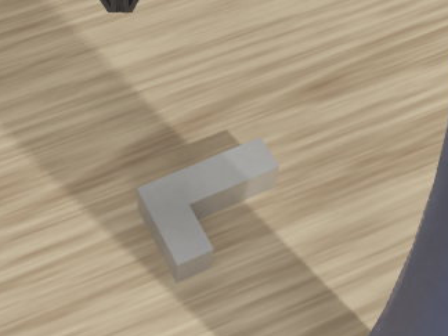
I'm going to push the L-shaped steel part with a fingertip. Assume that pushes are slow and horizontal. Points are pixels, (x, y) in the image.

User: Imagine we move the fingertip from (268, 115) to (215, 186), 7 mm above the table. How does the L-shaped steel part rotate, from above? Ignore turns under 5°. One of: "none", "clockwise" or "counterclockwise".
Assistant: clockwise
